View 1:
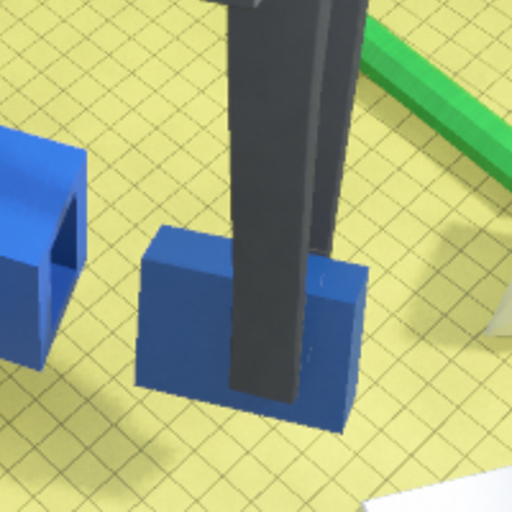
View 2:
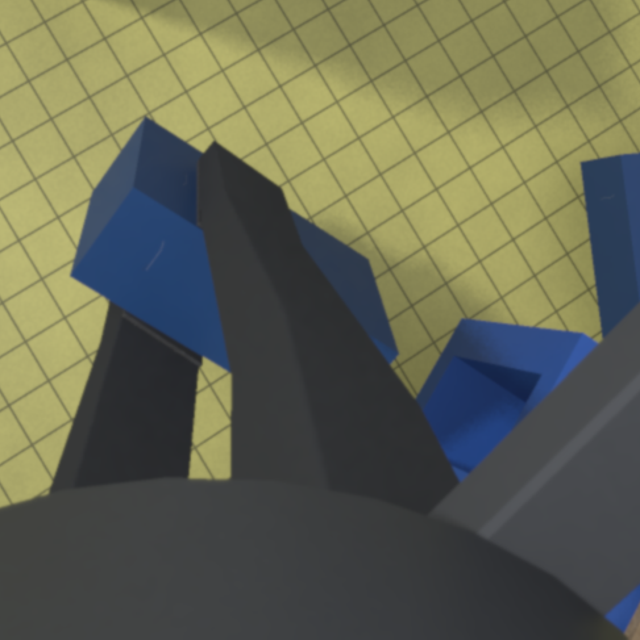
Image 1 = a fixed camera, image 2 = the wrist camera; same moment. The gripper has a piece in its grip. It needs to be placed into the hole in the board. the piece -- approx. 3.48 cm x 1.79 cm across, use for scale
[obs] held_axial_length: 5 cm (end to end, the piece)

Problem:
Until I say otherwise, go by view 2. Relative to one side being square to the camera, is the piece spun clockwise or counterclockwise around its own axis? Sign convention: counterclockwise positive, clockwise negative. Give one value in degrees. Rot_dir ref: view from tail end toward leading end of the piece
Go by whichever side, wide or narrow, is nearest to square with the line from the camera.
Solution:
-21
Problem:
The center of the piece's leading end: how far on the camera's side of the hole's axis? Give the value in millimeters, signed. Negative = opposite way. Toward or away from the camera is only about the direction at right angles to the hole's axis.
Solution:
-7.3
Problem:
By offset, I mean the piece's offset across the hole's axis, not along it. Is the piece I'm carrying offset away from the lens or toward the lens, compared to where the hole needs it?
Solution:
It's offset away from the lens.
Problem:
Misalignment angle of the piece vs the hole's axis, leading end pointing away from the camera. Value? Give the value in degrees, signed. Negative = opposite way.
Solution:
6
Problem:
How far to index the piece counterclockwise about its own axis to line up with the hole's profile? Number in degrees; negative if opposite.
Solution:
26
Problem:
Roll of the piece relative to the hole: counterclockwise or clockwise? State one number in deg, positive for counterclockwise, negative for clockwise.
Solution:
-26
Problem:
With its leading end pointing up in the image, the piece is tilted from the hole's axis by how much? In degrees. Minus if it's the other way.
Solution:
1
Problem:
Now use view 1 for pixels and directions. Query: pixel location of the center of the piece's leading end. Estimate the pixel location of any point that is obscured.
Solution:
(147, 304)
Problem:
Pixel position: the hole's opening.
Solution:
(63, 261)
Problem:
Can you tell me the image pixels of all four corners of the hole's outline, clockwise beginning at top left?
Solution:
(76, 188), (76, 270), (51, 332), (49, 251)
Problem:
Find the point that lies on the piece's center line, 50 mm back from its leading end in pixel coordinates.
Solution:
(355, 350)
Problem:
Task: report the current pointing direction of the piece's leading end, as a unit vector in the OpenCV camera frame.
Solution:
[-0.92, -0.14, 0.36]
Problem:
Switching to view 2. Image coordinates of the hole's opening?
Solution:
(467, 411)
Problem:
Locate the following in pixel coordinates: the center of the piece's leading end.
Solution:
(351, 340)
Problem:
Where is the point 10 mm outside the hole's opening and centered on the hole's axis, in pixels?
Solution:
(419, 380)
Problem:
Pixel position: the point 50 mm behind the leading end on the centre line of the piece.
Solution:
(110, 190)
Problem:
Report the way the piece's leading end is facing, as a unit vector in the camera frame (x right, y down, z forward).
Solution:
[0.83, 0.53, 0.18]
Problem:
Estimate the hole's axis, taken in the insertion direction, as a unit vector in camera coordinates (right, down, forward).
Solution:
[0.83, 0.55, 0.07]
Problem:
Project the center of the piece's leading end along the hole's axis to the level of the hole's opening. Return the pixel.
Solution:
(451, 405)
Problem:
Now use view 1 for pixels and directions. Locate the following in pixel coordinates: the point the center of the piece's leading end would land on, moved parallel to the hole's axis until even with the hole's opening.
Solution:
(63, 278)
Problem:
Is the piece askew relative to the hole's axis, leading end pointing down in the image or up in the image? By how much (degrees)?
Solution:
down, 5°
